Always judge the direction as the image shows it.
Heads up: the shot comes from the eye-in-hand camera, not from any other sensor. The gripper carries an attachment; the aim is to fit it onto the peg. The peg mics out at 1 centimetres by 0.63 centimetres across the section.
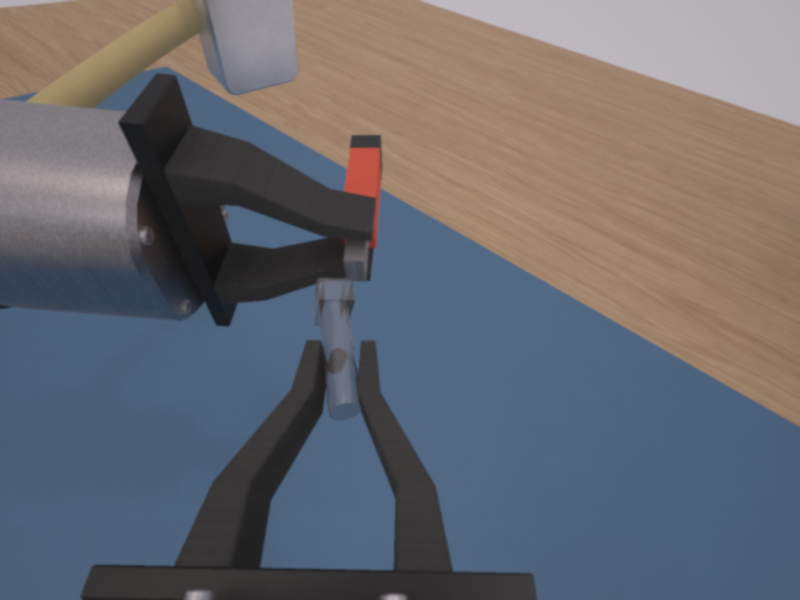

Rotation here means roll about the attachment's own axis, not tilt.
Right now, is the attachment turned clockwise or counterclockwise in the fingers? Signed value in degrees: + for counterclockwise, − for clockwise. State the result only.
-17
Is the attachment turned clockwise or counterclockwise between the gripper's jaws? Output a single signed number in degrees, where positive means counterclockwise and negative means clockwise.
-17
